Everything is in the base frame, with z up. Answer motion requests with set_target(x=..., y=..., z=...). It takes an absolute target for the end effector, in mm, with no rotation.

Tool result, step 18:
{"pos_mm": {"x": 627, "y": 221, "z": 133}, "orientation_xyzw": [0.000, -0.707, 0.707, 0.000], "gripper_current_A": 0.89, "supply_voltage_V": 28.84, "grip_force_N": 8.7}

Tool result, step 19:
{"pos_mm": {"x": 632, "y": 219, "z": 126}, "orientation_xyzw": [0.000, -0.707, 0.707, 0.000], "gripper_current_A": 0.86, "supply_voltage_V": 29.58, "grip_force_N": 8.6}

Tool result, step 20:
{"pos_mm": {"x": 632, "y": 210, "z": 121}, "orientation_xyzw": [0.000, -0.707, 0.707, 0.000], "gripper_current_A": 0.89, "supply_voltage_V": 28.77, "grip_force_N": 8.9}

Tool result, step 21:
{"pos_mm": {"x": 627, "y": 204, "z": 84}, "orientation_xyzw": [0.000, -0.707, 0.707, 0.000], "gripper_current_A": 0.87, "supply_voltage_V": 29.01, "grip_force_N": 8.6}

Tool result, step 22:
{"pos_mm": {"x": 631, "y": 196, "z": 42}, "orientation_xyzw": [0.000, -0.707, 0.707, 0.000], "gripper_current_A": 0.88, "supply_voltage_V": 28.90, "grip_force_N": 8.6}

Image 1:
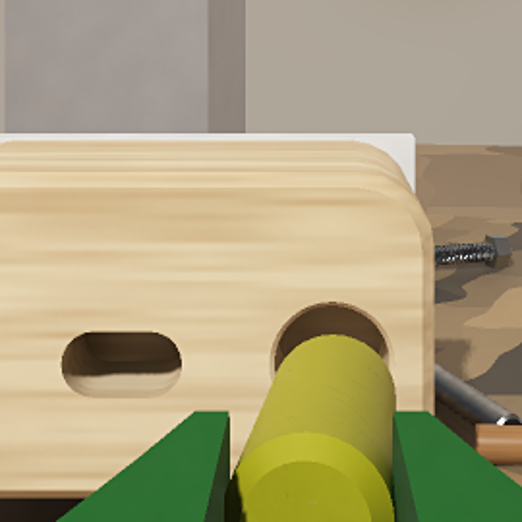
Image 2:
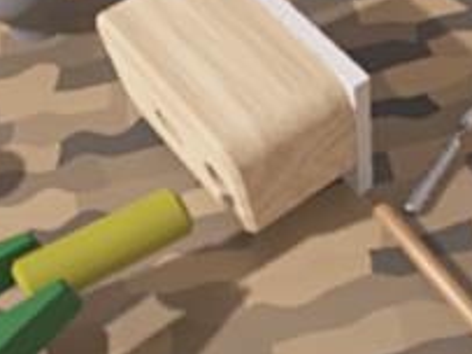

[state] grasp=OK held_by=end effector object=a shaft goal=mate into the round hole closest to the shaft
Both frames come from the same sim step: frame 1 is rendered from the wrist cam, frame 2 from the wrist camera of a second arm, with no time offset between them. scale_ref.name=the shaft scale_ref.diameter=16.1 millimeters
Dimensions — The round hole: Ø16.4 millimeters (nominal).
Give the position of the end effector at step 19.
{"x": 632, "y": 219, "z": 126}

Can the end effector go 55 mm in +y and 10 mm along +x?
set_target(x=641, y=251, z=42)
